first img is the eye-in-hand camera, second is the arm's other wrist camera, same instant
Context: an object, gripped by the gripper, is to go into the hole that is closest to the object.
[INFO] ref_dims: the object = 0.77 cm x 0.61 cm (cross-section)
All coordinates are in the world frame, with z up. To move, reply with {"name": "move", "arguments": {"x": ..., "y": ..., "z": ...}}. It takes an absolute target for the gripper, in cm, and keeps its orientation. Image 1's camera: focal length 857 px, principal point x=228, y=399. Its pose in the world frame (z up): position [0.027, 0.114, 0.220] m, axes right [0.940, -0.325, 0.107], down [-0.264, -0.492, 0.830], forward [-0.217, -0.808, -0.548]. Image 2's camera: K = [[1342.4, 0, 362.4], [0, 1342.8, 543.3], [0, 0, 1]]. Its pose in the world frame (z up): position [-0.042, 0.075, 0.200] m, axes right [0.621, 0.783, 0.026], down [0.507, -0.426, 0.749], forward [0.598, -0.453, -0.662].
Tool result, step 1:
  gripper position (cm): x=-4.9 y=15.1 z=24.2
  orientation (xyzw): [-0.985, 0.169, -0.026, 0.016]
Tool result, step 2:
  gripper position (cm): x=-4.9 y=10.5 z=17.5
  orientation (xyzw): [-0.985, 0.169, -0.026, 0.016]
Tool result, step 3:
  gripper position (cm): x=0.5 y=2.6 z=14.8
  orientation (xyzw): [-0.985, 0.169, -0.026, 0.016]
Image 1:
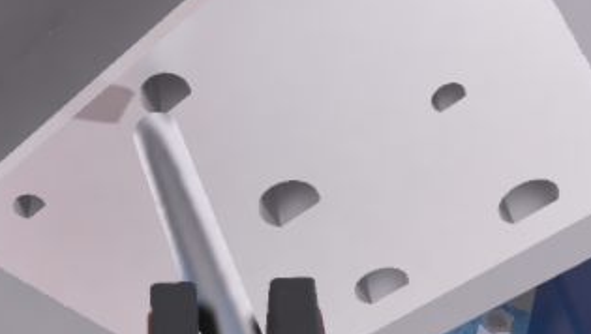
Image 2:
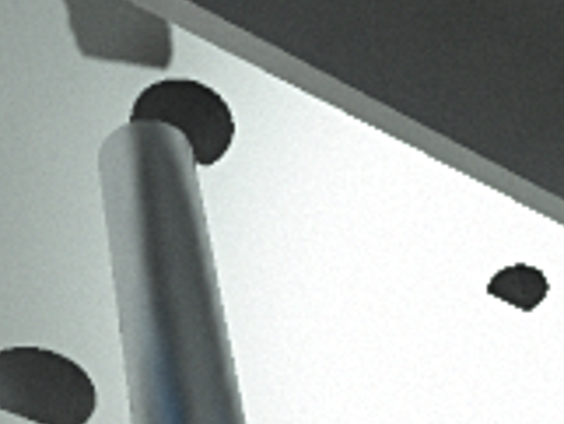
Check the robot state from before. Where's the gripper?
x=0.5 y=2.6 z=14.8

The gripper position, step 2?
x=-4.9 y=10.5 z=17.5

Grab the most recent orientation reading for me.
[-0.985, 0.169, -0.026, 0.016]
